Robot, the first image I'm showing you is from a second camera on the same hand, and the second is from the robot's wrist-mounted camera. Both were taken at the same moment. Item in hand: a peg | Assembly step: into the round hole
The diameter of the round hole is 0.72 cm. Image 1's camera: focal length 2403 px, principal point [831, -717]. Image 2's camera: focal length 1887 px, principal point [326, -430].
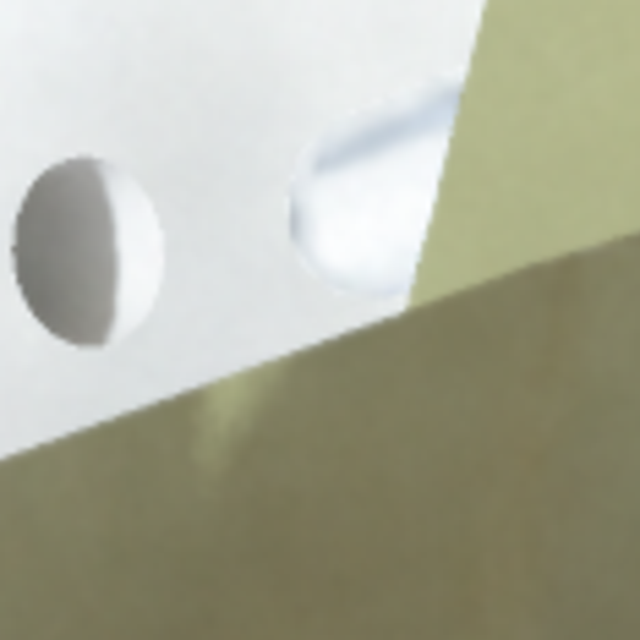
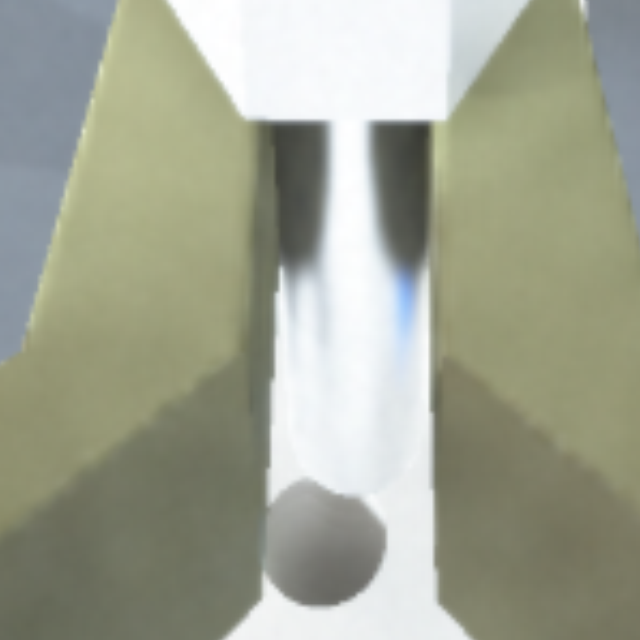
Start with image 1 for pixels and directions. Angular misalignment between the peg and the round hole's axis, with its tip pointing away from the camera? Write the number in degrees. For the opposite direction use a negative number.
-9.2

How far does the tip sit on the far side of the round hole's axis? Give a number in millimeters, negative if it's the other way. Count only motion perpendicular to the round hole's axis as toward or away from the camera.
2.2
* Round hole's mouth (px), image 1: [89, 250]
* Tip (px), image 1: [308, 227]
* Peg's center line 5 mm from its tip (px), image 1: [413, 187]
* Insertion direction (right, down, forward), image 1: [-0.78, 0.43, 0.45]
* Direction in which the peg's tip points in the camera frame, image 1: [-0.85, 0.42, 0.31]
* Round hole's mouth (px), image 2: [322, 538]
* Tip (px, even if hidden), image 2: [356, 458]
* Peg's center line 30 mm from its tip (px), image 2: [349, 60]
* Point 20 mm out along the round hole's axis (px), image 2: [266, 361]
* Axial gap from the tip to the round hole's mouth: 9.4 mm
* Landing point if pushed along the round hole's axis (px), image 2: [377, 536]
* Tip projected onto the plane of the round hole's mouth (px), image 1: [146, 289]

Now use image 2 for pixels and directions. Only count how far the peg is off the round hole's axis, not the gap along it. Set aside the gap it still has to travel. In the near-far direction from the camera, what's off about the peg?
It's too near the camera.

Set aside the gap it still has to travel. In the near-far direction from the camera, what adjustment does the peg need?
Move it farther from the camera.
